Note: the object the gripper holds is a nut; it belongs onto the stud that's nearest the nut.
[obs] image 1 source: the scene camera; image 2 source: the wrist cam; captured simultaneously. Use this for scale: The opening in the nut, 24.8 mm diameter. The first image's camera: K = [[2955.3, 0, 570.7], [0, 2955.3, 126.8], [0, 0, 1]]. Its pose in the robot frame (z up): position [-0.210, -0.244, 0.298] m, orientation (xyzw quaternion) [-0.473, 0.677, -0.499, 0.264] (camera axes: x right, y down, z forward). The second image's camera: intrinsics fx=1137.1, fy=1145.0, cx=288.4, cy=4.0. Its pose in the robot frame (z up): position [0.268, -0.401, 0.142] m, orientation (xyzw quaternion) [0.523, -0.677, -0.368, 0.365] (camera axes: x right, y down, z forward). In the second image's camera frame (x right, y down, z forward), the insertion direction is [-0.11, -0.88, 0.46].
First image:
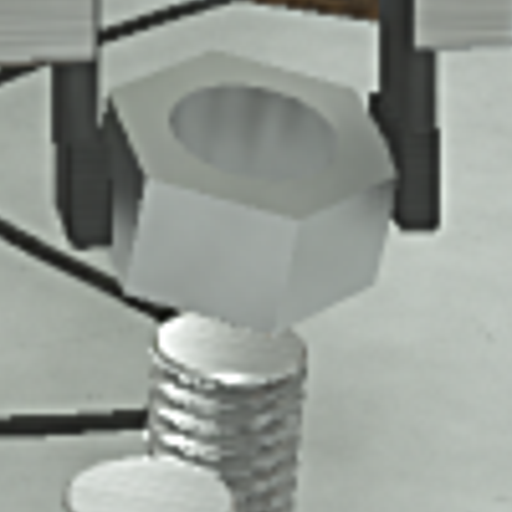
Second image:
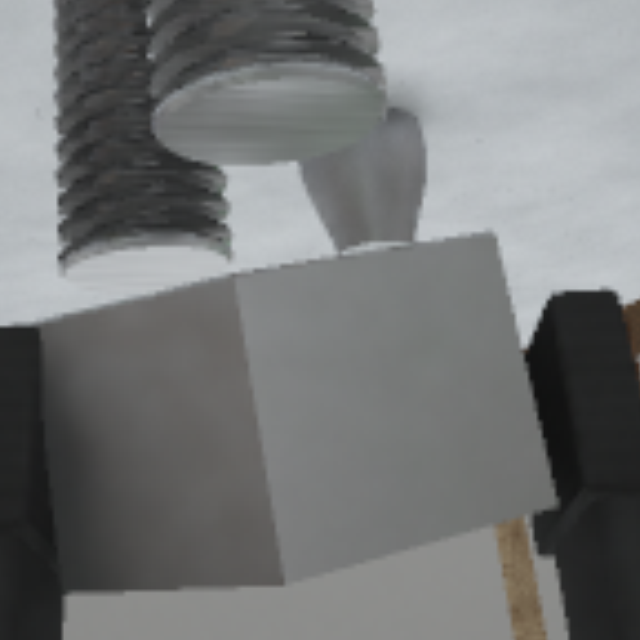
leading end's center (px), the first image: (230, 245)
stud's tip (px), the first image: (231, 342)
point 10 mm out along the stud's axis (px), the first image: (235, 281)
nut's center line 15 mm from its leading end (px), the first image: (248, 162)
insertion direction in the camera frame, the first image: [-0.11, 0.92, 0.36]
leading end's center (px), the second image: (278, 279)
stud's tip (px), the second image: (271, 125)
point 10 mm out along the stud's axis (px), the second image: (282, 226)
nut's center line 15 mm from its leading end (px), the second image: (310, 456)
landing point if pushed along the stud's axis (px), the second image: (262, 121)
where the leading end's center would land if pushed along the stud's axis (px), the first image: (223, 337)

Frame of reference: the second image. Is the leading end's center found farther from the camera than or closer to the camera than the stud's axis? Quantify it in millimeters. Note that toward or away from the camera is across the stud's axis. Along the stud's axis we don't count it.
1 mm closer

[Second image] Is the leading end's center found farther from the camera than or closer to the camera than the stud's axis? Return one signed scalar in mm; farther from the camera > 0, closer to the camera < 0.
-1

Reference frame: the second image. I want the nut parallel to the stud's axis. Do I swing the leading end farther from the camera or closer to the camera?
farther

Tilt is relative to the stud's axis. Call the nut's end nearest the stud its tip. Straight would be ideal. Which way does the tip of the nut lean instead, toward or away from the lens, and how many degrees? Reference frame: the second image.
Toward the lens, 11°

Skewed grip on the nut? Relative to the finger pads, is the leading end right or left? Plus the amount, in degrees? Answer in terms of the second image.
7 degrees left

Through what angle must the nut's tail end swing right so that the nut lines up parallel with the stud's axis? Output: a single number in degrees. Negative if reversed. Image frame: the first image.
-6

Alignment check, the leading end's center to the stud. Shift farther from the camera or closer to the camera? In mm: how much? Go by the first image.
1 mm closer
